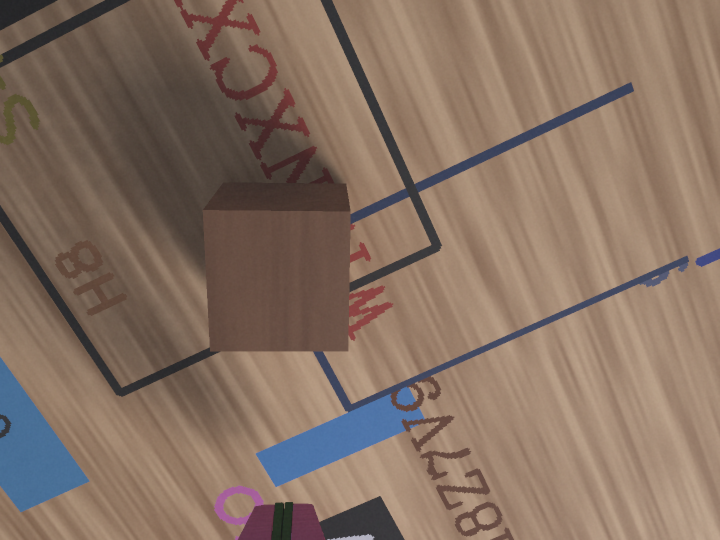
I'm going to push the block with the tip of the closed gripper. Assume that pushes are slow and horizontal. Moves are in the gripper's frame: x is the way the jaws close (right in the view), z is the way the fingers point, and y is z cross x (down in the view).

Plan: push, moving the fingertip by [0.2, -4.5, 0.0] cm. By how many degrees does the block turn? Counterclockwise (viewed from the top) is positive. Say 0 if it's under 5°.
0
